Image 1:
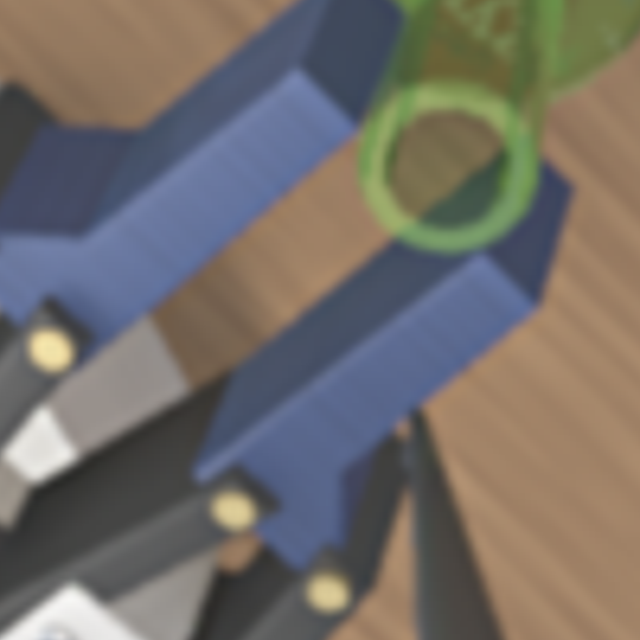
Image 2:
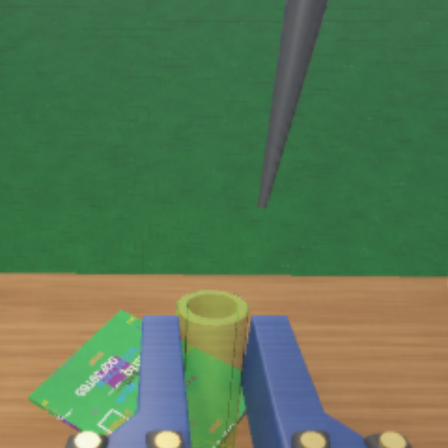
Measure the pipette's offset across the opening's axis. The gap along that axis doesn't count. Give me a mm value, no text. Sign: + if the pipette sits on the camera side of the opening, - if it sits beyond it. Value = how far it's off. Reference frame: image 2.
6
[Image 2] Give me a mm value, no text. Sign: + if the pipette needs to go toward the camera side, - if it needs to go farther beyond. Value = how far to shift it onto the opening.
-6
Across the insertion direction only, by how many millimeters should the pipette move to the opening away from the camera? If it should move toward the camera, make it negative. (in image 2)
+6 mm
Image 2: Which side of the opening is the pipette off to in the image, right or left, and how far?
Right, 9 mm
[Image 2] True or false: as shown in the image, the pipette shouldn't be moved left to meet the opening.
False
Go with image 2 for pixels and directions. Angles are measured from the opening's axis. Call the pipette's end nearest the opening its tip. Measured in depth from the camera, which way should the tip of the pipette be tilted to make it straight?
Away from the camera
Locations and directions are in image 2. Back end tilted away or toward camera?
away
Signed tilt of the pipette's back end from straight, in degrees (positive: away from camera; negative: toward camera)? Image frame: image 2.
+9°
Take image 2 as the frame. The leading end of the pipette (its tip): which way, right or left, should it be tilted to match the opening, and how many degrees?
Right, 7°
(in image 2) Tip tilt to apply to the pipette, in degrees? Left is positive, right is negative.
-7°
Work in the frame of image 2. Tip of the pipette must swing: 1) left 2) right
2
